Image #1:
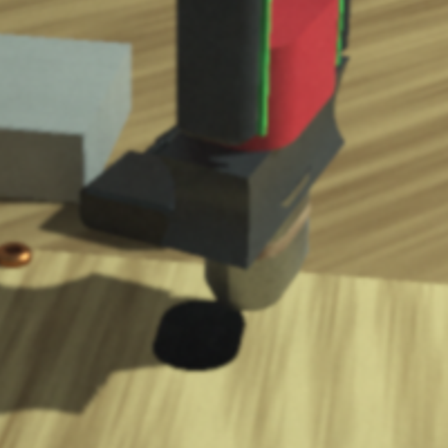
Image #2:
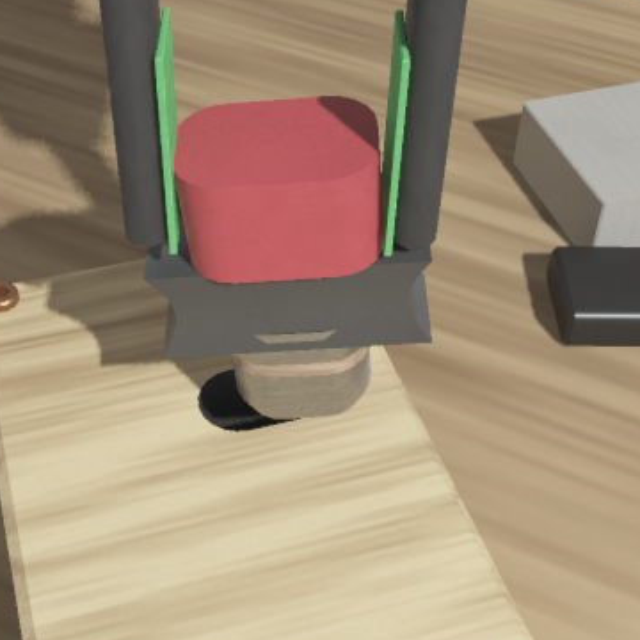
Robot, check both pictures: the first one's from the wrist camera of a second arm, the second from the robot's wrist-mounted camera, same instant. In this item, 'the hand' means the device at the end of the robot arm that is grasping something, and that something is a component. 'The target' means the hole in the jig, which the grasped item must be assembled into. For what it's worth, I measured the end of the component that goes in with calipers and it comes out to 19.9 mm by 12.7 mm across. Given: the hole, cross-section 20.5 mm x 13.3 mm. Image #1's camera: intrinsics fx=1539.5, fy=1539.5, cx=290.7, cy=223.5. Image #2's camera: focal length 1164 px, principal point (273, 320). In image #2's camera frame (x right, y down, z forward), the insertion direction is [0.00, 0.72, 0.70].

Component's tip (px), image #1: (256, 278)
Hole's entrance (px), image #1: (199, 334)
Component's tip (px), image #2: (305, 389)
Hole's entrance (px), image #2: (262, 394)
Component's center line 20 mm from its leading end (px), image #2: (293, 294)
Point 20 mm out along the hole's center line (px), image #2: (261, 302)
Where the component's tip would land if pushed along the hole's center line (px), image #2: (304, 425)
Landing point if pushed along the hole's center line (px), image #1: (254, 323)
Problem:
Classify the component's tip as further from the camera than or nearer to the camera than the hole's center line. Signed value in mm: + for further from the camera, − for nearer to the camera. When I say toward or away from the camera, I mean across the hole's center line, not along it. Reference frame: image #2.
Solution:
-6.2
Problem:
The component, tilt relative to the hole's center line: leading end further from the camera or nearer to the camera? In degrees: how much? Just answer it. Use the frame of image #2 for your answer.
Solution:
Further, 2 deg
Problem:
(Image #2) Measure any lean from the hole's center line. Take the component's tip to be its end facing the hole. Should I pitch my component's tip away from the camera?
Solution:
No.
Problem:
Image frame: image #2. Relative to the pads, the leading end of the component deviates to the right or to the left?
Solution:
Right
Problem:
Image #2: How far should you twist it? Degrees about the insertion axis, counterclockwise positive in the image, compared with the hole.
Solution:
+17
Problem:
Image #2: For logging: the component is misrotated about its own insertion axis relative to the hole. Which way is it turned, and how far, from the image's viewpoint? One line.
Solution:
clockwise 17 degrees
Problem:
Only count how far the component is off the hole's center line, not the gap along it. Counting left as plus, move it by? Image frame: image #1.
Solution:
8.4 mm
